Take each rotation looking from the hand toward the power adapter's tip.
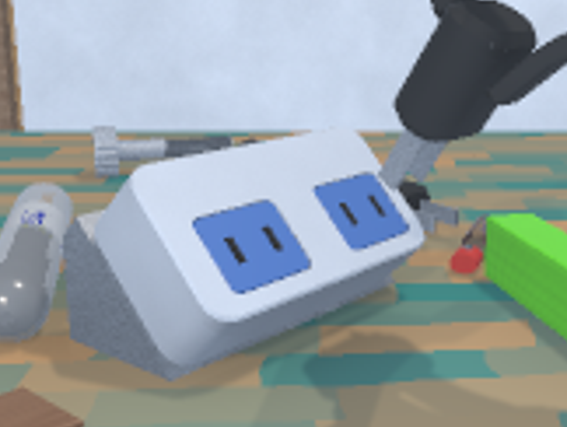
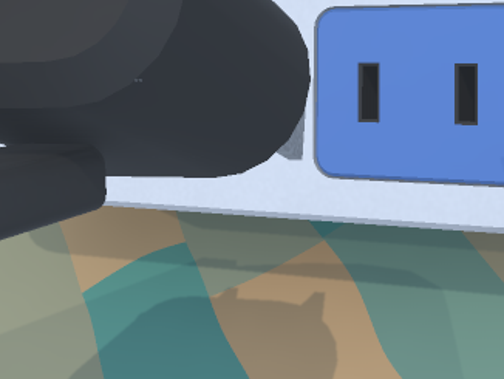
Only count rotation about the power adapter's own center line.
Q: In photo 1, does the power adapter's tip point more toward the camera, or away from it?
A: Away
